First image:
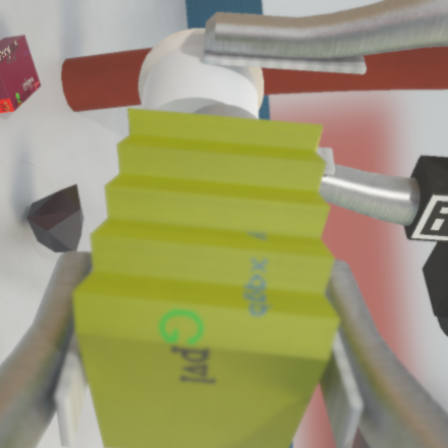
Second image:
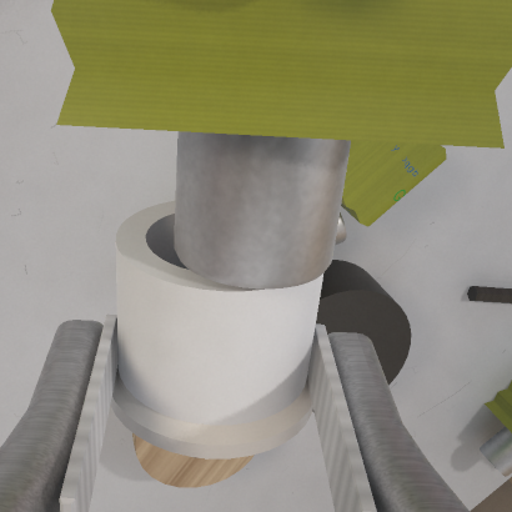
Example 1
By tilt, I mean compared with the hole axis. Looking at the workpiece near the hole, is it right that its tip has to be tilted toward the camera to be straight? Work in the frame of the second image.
No
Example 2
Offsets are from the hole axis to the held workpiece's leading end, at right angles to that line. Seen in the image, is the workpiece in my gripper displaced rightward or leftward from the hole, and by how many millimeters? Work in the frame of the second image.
Rightward, 3.7 mm
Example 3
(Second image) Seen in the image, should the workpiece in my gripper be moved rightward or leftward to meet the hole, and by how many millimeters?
Leftward, 3.7 mm
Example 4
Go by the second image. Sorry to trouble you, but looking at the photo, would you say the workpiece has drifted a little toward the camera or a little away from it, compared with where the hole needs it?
toward
